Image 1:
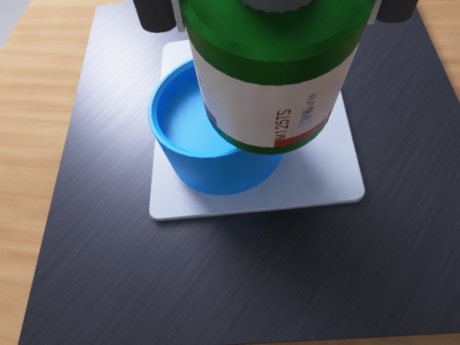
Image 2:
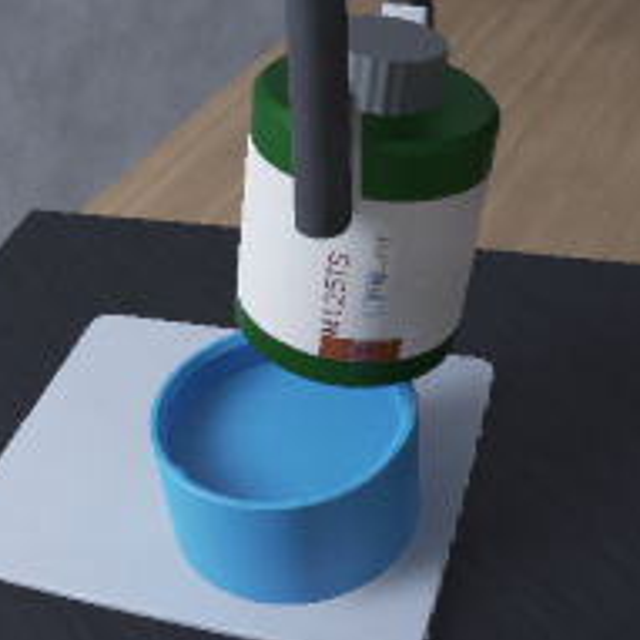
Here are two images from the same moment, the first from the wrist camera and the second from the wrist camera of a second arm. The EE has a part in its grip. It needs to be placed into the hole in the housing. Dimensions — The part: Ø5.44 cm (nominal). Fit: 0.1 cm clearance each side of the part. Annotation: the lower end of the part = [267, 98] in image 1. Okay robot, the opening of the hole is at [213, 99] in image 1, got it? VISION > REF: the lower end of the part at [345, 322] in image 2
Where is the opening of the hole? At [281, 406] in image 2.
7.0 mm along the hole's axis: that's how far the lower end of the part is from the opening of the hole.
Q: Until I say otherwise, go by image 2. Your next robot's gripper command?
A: Swing the part's top 11° left, pivoting on its lower end. Shift the part 18 mm left and 20 mm toward the camera. Then guide it straight in.
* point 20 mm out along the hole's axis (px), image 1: [204, 68]
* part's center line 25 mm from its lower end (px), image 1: [270, 61]
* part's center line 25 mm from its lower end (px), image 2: [358, 236]
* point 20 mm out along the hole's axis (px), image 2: [272, 341]
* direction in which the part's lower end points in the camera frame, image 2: [-0.06, 0.83, 0.55]
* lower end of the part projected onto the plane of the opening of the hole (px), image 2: [347, 344]
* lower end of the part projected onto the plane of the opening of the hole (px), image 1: [268, 108]

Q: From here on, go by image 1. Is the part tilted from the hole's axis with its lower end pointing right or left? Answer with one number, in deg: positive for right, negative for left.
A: -4

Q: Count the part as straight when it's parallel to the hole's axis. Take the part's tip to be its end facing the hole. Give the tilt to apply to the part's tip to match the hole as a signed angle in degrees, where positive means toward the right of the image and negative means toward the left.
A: +4°
